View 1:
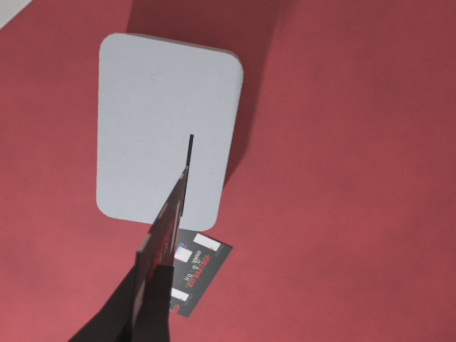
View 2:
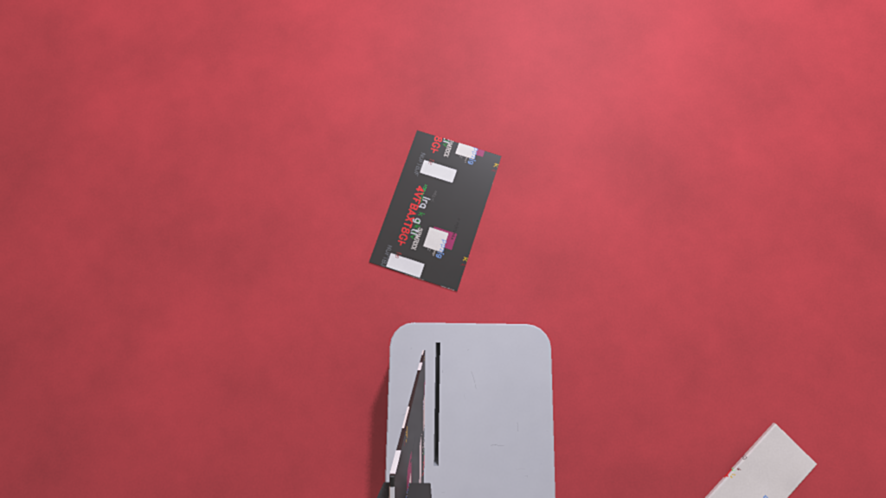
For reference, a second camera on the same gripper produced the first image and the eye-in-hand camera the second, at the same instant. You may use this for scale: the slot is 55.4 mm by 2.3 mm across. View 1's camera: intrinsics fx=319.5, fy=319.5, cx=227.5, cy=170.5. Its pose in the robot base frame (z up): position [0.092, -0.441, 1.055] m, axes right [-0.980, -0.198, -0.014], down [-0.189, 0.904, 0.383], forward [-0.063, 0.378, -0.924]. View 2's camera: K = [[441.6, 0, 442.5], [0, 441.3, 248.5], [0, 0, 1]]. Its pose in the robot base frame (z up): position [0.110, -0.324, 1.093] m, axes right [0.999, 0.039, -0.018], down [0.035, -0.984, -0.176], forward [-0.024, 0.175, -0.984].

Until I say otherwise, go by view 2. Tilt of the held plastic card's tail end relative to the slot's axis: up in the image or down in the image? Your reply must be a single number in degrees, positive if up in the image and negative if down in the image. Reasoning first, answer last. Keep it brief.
Tip at (423, 424)
30 mm back along its center line: (416, 467)
If it were straight, that would be at (417, 447)
The difference has a component of 20.6 px down in the image
At about 3.66 px/mm, that's 20.6 / 3.66 = 5.6 mm
Its tail end leans asin(5.6 / 30) = 11° that way, so its tip points up in the image
Final answer: -11
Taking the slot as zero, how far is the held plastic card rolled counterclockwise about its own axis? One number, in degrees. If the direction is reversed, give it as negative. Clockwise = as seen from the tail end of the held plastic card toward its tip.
0
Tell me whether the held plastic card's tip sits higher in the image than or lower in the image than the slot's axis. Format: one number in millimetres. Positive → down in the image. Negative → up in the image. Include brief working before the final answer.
Tip at (423, 424), slot at (437, 402)
Gap along the axis ≈ 49.1 mm
Pushed straight in, it lands at (429, 402)
Its miss has a component of 0.6 px up in the image
Scale that way ≈ 2.23 px/mm
Offset = 0.6 / 2.23 = 0.3 mm
Final answer: -0.3
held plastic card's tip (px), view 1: (178, 221)
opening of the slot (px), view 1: (186, 177)
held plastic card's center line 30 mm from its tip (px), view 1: (168, 250)
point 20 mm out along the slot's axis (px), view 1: (181, 192)
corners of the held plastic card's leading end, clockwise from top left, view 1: (186, 168), (188, 168), (172, 271), (170, 271)
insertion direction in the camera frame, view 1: [0.01, -0.38, 0.92]
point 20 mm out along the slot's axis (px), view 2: (435, 410)
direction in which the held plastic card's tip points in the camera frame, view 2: [0.02, -0.01, 1.00]
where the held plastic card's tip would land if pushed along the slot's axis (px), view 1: (191, 178)
